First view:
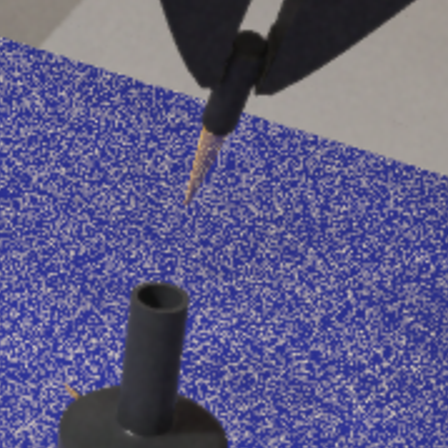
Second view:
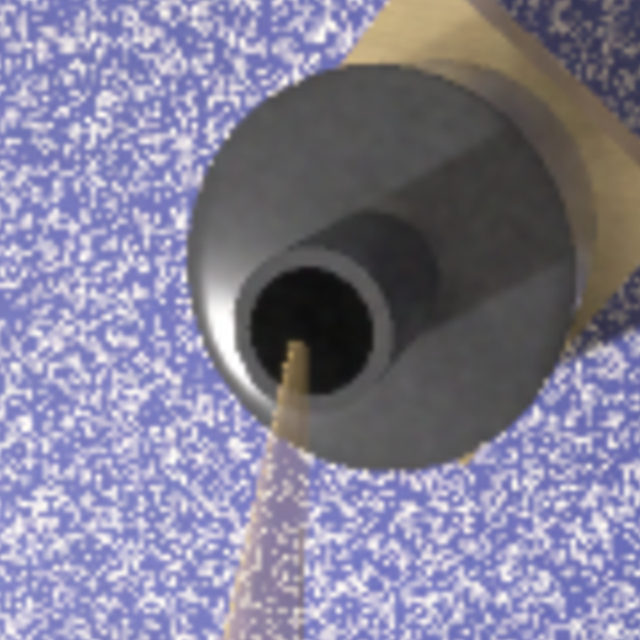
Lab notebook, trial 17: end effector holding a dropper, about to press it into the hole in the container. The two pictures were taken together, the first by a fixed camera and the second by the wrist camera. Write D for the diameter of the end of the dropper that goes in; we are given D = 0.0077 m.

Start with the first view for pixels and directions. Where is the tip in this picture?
(186, 203)
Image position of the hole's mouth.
(160, 297)
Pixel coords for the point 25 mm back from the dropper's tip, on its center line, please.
(203, 161)
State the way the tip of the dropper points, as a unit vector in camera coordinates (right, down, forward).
[0.01, 0.49, 0.87]
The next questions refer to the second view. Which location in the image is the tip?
(298, 348)
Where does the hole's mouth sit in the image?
(311, 332)
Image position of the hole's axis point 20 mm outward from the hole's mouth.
(276, 360)
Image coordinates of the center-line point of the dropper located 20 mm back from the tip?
(281, 495)
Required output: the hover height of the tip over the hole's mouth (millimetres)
31.8
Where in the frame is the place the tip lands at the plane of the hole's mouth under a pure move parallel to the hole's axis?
(352, 304)
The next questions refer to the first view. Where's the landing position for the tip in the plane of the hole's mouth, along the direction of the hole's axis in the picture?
(174, 292)
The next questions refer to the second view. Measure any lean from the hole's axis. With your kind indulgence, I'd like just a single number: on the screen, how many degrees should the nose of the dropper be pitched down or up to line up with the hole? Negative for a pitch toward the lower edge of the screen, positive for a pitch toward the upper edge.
-29°
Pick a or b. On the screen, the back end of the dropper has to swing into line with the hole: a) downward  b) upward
b
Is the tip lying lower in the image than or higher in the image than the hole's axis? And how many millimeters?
3.0 mm higher
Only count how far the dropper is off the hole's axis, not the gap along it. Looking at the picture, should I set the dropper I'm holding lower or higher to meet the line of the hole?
lower
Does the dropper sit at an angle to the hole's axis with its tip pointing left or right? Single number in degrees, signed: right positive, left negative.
-3
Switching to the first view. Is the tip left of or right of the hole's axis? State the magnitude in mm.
4.2 mm right
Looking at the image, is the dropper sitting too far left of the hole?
No
